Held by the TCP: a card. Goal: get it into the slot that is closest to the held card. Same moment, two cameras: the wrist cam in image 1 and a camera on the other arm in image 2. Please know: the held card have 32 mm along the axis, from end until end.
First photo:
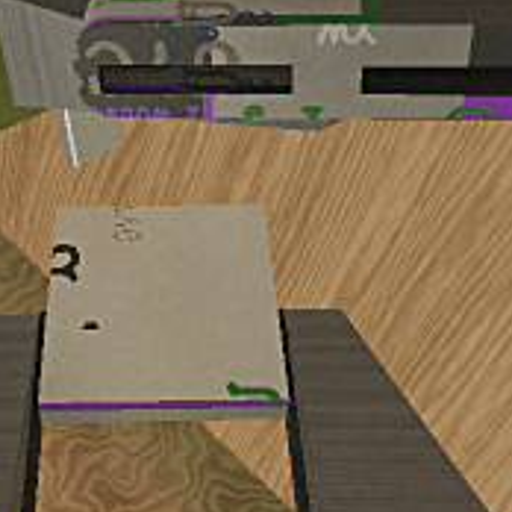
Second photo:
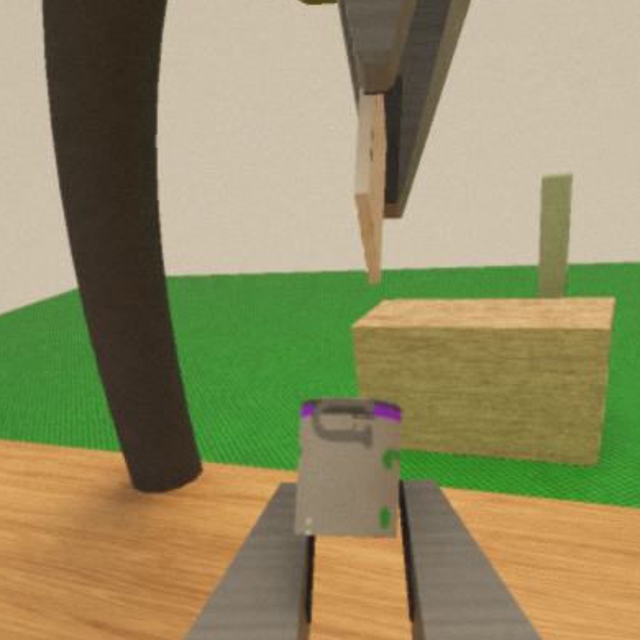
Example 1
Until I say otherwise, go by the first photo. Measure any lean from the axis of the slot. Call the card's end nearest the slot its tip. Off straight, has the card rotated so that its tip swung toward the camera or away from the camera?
Away from the camera

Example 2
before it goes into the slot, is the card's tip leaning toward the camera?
no

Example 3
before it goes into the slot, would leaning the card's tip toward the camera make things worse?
no

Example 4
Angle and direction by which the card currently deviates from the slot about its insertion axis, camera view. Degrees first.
3° clockwise

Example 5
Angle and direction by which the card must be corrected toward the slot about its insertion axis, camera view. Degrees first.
3° counterclockwise

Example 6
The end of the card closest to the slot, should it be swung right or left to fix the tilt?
It should be swung right.

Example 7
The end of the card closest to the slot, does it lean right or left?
It leans left.

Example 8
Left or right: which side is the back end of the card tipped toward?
Right

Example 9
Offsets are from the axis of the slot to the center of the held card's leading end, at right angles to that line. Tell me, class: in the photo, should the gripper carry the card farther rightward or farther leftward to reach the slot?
It should carry it farther rightward.

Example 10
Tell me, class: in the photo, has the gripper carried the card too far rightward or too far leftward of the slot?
It has carried it too far leftward.

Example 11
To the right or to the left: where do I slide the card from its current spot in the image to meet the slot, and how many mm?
To the right, 1 mm
